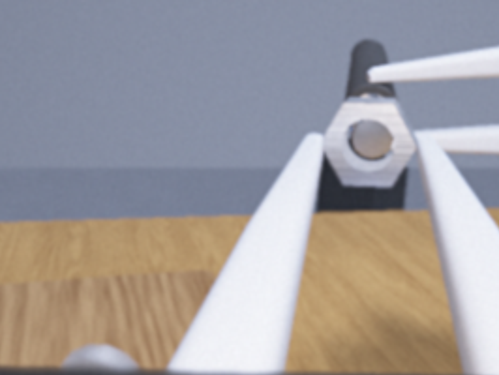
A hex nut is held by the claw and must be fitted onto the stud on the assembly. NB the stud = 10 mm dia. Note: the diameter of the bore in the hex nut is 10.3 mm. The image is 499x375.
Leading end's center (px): (371, 136)
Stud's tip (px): (372, 138)
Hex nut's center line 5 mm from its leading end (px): (369, 141)
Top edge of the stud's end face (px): (372, 117)
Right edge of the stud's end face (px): (393, 138)
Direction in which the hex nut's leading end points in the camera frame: [0.14, -0.21, 0.97]
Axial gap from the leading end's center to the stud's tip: 12.5 mm
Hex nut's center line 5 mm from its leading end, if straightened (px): (372, 143)
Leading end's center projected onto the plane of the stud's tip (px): (371, 122)
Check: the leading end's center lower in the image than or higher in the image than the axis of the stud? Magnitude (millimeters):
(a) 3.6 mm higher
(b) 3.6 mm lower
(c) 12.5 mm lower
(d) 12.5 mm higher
a
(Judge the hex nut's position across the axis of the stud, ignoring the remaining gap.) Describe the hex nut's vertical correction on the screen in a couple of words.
Move it down
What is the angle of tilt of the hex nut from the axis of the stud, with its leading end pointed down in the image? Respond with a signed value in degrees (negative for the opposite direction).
4
